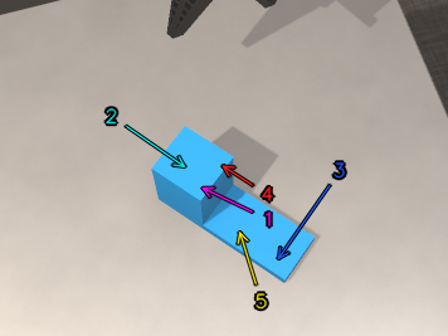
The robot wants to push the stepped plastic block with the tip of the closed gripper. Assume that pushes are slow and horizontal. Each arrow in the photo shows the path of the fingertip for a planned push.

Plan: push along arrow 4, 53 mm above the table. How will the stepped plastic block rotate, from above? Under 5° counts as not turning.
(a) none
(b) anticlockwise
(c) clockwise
b
